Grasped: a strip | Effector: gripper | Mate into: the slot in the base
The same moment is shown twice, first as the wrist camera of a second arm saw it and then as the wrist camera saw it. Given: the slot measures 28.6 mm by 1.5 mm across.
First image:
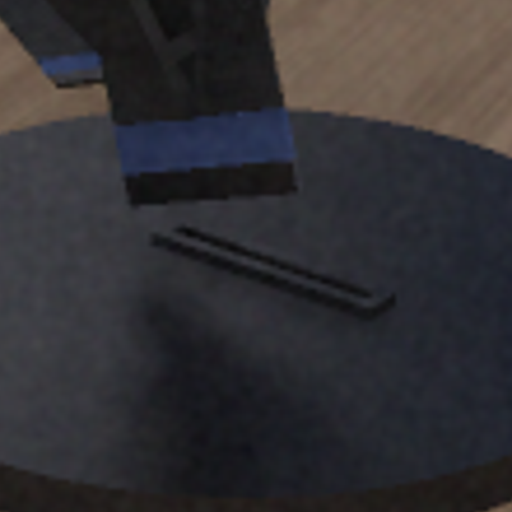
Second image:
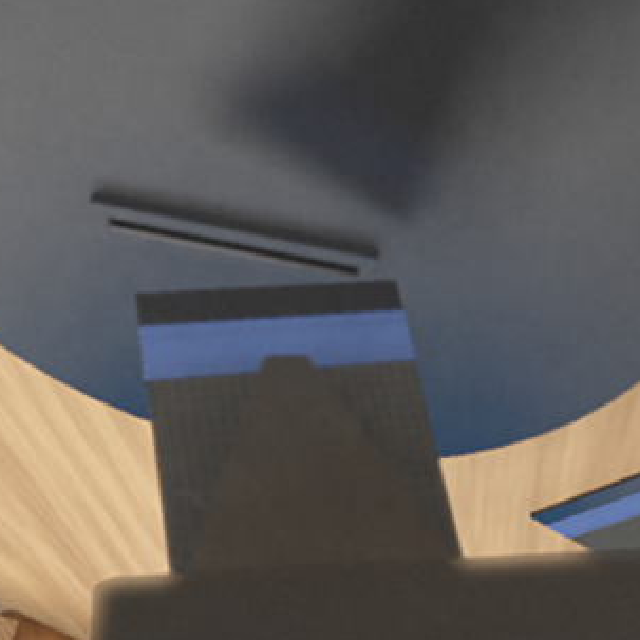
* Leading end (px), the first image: [213, 199]
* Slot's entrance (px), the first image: [270, 260]
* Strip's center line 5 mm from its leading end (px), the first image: [205, 158]
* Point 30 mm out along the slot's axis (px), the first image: [277, 27]
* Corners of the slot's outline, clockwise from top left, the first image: [173, 230], [180, 226], [373, 292], [366, 297]
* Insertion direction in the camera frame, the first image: [-0.03, 0.90, 0.44]
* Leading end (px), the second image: [269, 288]
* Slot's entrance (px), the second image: [233, 248]
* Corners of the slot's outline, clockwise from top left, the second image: [108, 218], [357, 268], [355, 277], [110, 228]
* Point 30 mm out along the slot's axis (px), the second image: [167, 474]
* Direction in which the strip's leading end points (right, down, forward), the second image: [-0.20, -0.91, 0.37]
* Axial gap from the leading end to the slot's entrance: 8.0 mm
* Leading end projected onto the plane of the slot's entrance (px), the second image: [284, 233]
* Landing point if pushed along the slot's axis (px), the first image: [213, 259]

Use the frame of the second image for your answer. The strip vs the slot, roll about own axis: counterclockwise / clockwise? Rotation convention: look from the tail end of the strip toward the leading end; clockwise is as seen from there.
Clockwise

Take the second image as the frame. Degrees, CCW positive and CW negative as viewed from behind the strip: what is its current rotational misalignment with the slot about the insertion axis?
-4.6°

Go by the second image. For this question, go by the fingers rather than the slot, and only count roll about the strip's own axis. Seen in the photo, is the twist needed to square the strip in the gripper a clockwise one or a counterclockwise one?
It's a counterclockwise twist.

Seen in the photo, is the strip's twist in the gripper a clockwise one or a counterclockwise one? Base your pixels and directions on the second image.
It's a clockwise twist.

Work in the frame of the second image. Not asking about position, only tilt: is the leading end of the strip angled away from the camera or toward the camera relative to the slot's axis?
Toward

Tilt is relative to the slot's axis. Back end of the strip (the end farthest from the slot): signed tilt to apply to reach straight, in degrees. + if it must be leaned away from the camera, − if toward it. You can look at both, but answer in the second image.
-3.5°

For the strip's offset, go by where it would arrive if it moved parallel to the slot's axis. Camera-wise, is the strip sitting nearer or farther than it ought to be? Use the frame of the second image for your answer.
nearer

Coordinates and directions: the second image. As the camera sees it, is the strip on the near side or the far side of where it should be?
the near side
